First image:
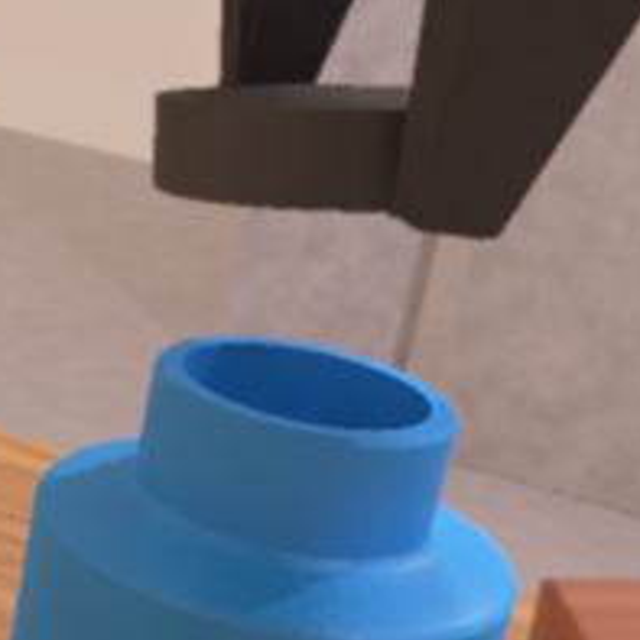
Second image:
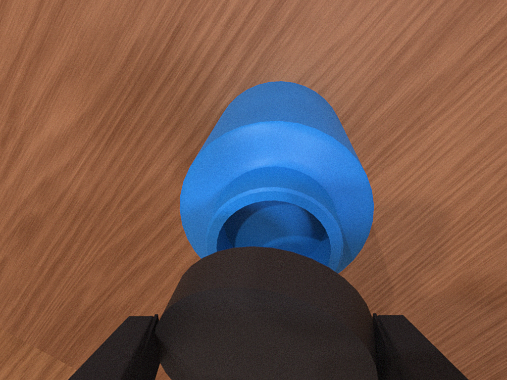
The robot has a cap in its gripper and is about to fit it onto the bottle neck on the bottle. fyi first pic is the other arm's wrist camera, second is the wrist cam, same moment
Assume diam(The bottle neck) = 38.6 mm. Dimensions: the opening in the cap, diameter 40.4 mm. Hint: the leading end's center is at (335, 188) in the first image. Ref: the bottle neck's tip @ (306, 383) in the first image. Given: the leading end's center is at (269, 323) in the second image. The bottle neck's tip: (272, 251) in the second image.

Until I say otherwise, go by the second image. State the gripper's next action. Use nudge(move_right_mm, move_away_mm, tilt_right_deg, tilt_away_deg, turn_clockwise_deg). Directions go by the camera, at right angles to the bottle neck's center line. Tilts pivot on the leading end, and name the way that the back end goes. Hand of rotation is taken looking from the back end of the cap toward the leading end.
nudge(-0.1, -2.0, 7, -7, 0)
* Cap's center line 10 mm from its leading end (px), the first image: (340, 105)
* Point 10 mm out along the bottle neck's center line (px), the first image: (323, 308)
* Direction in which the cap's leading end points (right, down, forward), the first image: [0.00, 0.97, 0.26]
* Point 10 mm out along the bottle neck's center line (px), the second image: (271, 273)
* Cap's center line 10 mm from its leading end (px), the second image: (261, 364)
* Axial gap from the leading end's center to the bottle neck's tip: 25.1 mm
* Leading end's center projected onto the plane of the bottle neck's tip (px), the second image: (273, 257)
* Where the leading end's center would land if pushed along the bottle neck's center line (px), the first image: (292, 383)
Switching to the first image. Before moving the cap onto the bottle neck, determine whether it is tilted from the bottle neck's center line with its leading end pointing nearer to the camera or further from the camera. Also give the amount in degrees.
4° nearer
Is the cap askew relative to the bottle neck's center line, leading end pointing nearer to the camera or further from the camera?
Nearer
